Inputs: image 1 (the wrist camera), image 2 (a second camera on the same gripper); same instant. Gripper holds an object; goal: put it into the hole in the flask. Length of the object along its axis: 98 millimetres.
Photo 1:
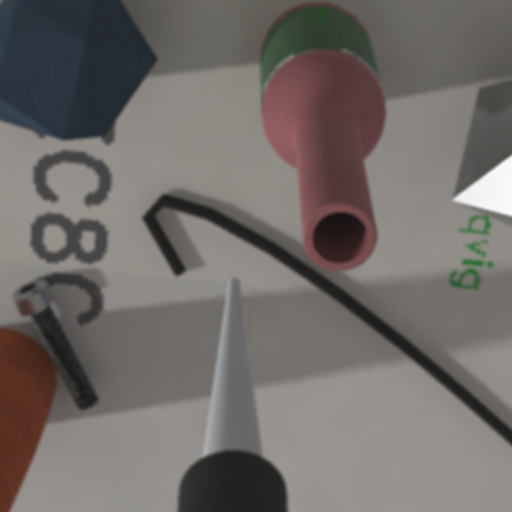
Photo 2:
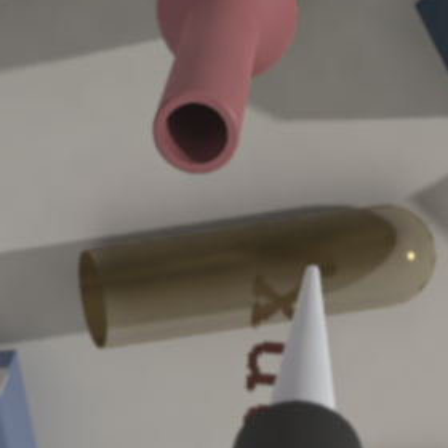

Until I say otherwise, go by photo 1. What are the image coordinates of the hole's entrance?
[340, 237]

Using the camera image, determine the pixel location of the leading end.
[234, 282]

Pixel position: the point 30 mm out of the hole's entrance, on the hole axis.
[349, 312]

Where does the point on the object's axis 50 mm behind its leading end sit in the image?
[233, 474]

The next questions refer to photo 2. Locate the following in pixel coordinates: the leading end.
[312, 271]

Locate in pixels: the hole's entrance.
[195, 133]

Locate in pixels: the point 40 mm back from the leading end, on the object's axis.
[302, 399]

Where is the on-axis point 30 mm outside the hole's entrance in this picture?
[176, 210]

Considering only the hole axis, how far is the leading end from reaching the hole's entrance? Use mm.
34 mm

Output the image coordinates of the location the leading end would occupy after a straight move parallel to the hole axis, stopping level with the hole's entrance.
[316, 177]

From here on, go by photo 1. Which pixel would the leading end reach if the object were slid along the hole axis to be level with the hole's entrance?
[236, 200]

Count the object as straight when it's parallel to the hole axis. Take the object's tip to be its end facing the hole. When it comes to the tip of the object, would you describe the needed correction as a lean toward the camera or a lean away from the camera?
Away

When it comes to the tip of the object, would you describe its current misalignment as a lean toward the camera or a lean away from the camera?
Toward

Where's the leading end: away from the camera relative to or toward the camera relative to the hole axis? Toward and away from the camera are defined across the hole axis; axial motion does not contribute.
Toward

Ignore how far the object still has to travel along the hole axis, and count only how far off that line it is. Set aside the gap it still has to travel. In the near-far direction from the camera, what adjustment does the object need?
Move it farther from the camera.

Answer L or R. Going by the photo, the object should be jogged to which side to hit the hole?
R

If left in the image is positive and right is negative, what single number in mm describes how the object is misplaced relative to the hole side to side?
+17 mm

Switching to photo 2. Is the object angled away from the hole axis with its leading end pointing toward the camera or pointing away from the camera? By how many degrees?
Away, 4 deg

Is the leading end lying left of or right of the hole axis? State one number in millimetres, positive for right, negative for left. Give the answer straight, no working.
19

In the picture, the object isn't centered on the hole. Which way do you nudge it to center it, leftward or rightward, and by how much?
Leftward, 19 mm
